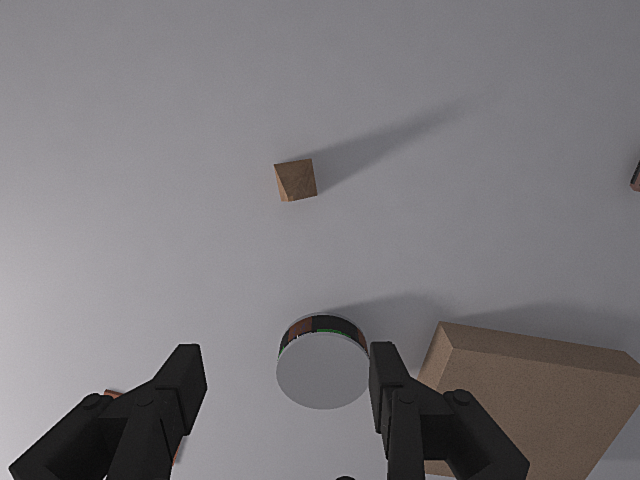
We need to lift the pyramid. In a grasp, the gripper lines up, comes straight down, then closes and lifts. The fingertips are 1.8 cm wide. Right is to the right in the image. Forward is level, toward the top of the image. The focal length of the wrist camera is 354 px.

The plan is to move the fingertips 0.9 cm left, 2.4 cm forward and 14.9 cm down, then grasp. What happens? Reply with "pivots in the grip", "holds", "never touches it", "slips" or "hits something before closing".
holds
